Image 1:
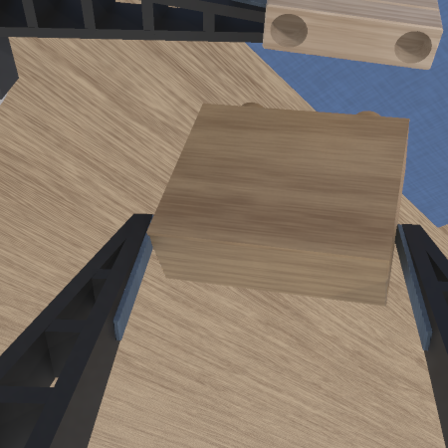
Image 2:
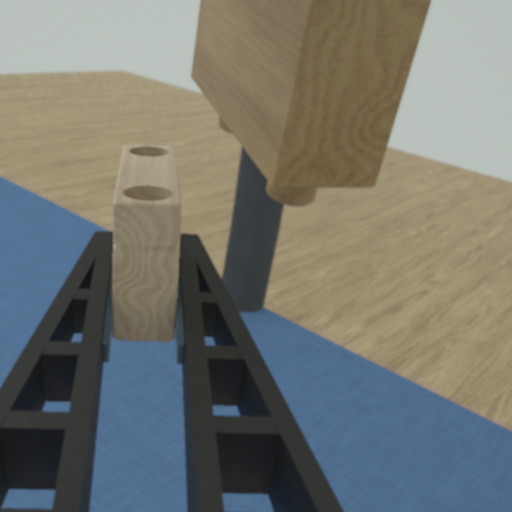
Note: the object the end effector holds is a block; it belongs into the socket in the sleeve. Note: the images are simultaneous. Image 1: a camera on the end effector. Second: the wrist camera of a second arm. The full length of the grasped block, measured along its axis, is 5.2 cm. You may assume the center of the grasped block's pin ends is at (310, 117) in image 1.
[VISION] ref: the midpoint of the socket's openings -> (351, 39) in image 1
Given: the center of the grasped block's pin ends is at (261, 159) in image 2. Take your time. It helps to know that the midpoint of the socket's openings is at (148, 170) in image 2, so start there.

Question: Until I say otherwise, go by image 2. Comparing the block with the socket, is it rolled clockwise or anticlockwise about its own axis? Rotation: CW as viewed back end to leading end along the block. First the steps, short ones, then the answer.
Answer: Across its leading end, its midline runs from (240, 158) to (281, 159)
Matched to the socket, that would run from (240, 157) to (282, 161)
So it's rolled about 12° anticlockwise
Final answer: Anticlockwise
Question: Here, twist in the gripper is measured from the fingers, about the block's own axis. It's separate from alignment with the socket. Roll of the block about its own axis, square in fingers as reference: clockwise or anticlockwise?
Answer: Anticlockwise
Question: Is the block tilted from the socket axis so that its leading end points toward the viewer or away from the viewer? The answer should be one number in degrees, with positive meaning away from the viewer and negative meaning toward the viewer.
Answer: 9
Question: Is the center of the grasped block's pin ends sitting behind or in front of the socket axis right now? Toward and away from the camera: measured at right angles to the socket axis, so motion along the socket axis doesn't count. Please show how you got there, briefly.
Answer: Image 2: leading end at (261, 159), socket at (148, 170)
Image 1: leading end at (310, 117), socket at (351, 39)
Let g be the gap along the axis, d the offset away from image 2's camera, and s the offset to the right in image 2
s ≈ 22.9 mm
In image 2 it looks 2.9 mm out along the axis: 0.96 g + 0.27 d - 0.02 s = 2.9
In image 1 it looks -11.8 mm across the axis (right is positive): 0.95 d - 0.3 s = -11.8
Solving: g = 5.0 mm, d = -5.2 mm
Final answer: In front
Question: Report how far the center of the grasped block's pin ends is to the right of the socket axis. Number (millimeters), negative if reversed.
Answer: 22.9
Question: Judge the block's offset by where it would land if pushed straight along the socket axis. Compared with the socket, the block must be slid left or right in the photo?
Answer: Left
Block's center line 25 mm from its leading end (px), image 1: (292, 184)
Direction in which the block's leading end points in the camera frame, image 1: [0.20, -0.79, 0.58]
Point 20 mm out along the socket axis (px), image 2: (151, 72)
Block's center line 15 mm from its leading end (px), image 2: (275, 85)
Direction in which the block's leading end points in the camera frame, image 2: [-0.10, 0.84, 0.53]
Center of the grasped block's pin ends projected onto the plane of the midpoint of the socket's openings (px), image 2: (258, 183)
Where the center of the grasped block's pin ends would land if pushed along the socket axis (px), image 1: (311, 106)
